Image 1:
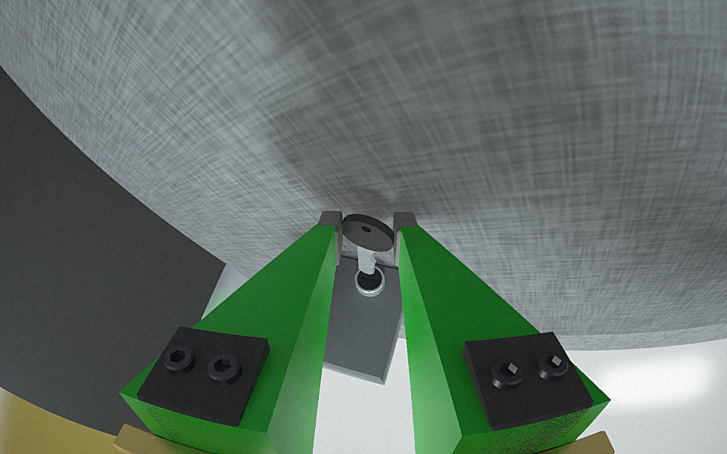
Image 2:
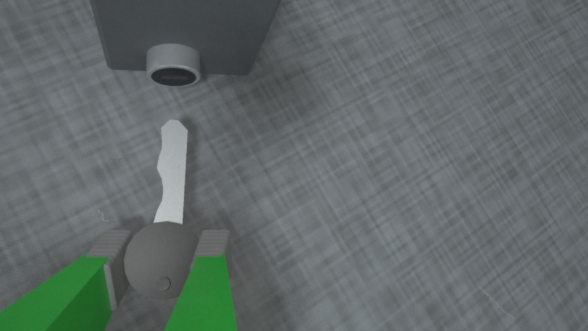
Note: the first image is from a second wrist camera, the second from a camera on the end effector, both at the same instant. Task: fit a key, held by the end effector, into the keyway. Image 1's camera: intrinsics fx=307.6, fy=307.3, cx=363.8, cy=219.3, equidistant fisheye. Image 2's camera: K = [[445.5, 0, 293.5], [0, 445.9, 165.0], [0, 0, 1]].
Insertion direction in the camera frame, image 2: [-0.08, -0.97, 0.22]
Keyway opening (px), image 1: (369, 278)
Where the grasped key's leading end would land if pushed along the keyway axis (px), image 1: (368, 282)

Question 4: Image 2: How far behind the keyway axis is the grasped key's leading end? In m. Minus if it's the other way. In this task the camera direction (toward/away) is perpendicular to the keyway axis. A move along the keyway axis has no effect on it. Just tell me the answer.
-0.0022
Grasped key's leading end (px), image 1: (367, 271)

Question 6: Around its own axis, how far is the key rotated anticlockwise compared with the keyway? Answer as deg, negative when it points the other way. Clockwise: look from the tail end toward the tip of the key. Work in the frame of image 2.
-4

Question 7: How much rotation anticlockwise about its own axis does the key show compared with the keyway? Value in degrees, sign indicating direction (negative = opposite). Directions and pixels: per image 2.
-4
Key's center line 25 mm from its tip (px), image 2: (169, 197)
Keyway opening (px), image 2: (173, 77)
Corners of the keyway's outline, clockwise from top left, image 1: (362, 274), (377, 278), (376, 282), (361, 279)
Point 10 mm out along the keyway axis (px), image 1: (368, 272)

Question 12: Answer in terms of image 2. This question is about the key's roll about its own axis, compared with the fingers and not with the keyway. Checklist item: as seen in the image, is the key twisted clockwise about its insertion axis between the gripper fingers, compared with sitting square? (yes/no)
Yes

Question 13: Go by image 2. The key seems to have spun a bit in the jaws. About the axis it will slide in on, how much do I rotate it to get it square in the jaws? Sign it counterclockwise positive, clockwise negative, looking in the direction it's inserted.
19°
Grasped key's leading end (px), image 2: (174, 121)

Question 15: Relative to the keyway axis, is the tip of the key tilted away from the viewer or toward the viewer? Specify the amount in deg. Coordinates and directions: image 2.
Away, 1 deg
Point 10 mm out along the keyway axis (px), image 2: (174, 105)

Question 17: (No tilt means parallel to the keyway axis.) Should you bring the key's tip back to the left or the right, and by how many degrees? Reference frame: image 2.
The left, 4°

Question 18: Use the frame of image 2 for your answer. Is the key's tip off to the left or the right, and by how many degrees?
The right, 4°
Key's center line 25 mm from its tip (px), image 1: (367, 252)
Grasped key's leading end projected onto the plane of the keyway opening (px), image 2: (173, 74)

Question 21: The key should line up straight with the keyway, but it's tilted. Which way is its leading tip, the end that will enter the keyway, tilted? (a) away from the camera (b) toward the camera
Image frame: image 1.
a

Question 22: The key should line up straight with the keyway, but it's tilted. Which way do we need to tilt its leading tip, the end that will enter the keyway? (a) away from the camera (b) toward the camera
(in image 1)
b

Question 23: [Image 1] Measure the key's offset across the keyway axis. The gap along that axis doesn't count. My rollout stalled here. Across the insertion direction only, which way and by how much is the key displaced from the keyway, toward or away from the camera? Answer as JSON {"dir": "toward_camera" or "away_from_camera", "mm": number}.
{"dir": "toward_camera", "mm": 2.1}

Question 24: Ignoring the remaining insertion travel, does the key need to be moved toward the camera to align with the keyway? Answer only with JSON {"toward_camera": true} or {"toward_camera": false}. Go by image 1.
{"toward_camera": false}
